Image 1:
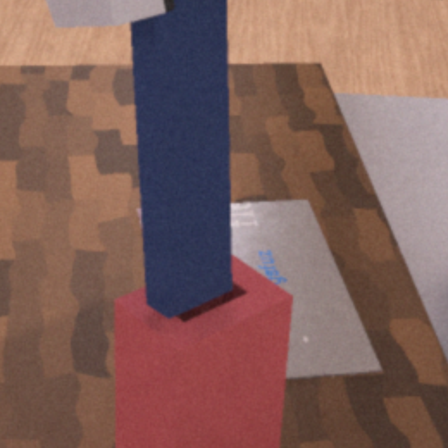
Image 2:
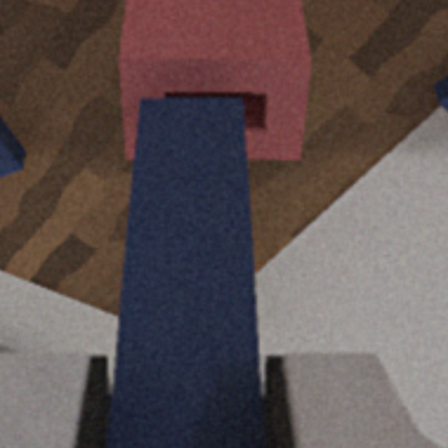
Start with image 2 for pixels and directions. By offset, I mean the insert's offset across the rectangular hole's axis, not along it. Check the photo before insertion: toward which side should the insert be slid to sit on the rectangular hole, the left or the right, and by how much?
The right, 3.5 mm
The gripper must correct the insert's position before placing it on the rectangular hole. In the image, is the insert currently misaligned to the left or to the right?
To the left
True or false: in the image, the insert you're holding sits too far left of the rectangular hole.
True
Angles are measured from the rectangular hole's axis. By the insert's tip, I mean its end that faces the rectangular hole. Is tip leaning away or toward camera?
away
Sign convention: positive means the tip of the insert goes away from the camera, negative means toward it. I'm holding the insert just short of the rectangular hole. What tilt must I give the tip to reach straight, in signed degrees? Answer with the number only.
-5
